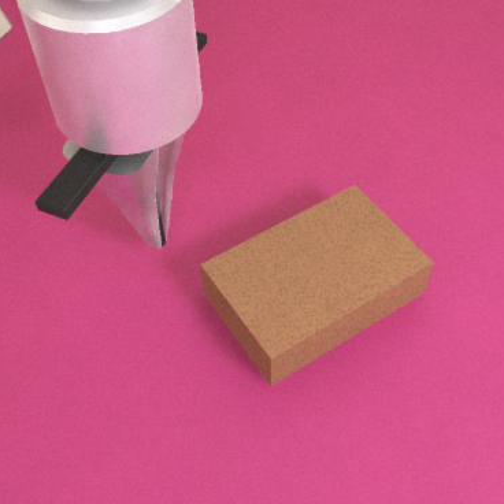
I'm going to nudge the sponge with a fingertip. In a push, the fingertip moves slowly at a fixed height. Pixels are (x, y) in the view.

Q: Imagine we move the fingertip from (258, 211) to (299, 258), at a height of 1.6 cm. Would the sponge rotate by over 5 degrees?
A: No
